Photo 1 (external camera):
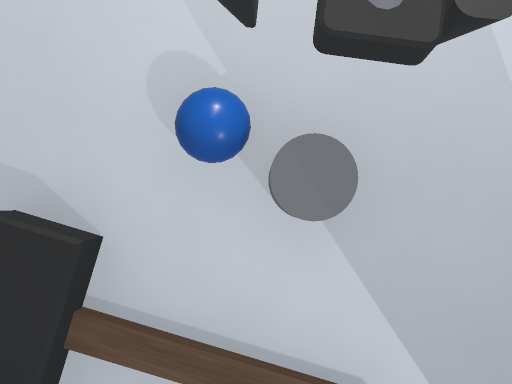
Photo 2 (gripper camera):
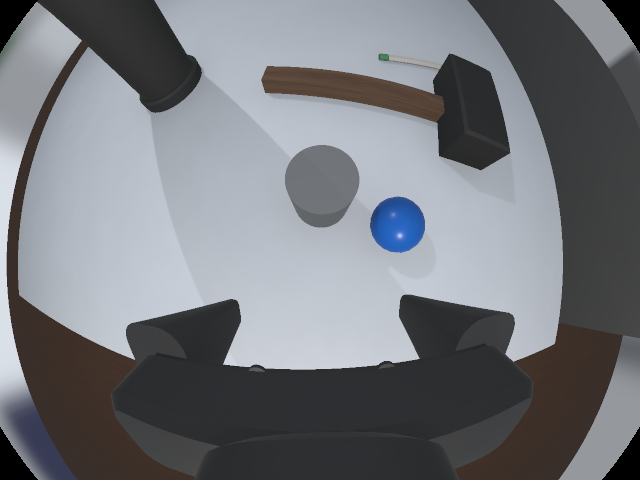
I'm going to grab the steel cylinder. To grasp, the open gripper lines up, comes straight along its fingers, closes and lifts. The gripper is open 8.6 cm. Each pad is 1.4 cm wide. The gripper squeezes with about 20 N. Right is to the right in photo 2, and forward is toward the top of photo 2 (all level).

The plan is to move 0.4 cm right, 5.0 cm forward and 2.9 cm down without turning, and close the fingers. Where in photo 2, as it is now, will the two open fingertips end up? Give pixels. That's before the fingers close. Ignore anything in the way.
(260, 225) and (389, 222)

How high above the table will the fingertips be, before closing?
4.8 cm

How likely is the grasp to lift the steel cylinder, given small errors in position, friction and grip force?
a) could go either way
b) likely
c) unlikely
c
